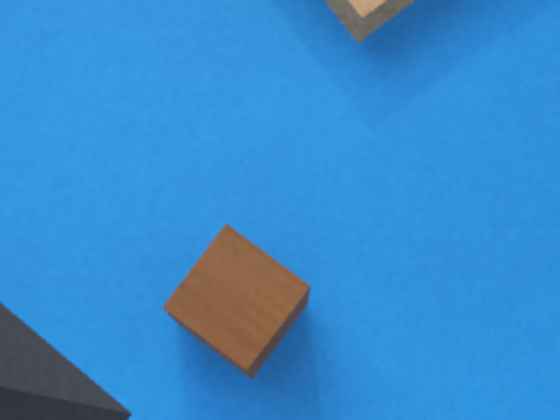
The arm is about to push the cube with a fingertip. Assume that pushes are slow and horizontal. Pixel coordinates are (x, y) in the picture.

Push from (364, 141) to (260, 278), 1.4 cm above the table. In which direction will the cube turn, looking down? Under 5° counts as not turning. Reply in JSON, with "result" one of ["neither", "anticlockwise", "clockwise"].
{"result": "neither"}

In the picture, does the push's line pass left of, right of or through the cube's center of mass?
Through it

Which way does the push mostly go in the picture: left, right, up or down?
down
